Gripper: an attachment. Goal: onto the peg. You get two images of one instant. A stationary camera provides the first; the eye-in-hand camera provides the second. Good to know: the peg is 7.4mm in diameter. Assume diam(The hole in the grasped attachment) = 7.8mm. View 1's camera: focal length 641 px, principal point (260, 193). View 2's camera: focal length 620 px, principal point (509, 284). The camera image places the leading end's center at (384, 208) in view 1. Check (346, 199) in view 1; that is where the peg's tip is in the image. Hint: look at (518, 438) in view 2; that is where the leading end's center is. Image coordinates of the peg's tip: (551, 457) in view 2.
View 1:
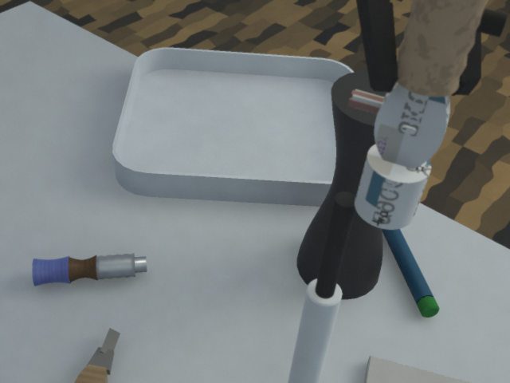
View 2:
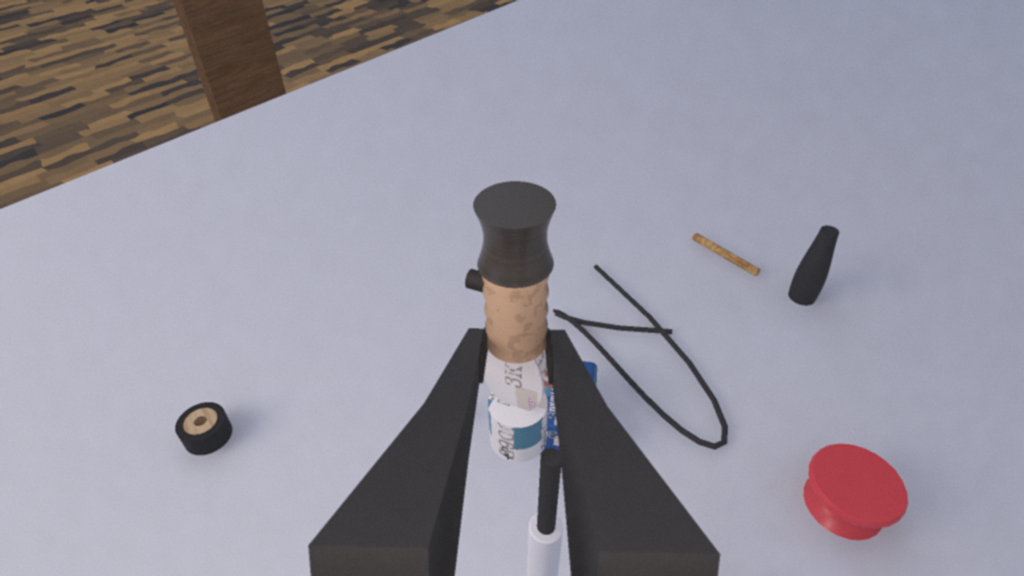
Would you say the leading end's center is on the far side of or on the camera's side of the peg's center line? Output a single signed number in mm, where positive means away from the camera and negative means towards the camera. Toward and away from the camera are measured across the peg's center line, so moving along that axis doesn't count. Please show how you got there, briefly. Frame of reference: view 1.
View 1: leading end at (384, 208), peg at (346, 199)
View 2: leading end at (518, 438), peg at (551, 457)
Let g be the gap along the axis, d the offset away from view 1's camera, and s the offset to the right in view 1
s ≈ 12.5 mm
In view 1 it looks -0.1 mm out along the axis: 0.74 g + 0.67 d - 0.03 s = -0.1
In view 2 it looks 5.1 mm out along the axis: 0.54 g - 0.82 d + 0.19 s = 5.1
Solving: g = 2.1 mm, d = -1.9 mm
Answer: -1.9
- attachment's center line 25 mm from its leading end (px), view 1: (403, 148)
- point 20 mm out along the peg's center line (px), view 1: (357, 152)
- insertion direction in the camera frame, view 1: [-0.08, 0.72, 0.68]
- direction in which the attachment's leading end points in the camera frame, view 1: [-0.09, 0.72, 0.68]
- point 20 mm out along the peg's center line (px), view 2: (553, 421)
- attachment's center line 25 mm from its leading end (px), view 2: (517, 392)
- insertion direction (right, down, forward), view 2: [0.00, 0.74, 0.67]
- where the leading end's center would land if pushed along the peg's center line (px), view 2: (518, 441)
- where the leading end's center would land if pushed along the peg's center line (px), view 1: (382, 213)
